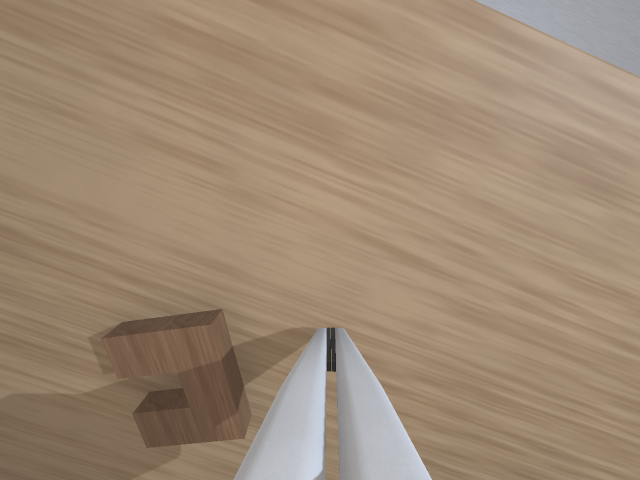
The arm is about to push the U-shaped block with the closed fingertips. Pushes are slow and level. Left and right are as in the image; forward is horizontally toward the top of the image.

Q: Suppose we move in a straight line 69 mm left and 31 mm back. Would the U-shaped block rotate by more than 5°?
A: No

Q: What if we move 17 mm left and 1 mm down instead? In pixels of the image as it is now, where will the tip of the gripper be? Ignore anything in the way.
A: (299, 330)

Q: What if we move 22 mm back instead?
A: (330, 367)
